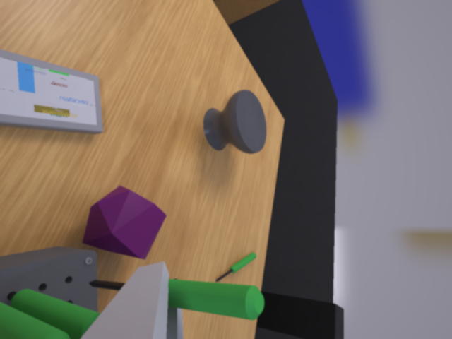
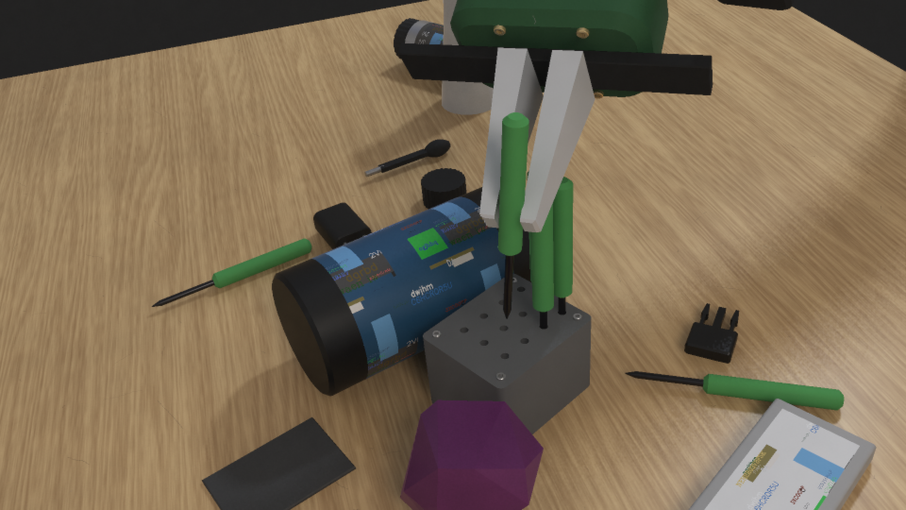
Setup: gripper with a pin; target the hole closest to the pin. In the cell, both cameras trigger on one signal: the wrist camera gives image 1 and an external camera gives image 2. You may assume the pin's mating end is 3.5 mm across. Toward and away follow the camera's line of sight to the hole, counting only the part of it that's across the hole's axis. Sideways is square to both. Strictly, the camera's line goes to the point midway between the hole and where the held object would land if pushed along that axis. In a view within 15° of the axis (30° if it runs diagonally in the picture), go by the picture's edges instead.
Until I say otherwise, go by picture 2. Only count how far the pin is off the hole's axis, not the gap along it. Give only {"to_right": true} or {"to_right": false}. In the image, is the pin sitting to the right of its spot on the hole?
{"to_right": true}
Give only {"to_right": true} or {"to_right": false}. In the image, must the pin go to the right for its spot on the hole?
{"to_right": false}
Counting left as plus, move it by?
1.7 mm
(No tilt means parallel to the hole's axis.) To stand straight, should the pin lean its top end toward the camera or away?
away
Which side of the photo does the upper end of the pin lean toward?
The right.
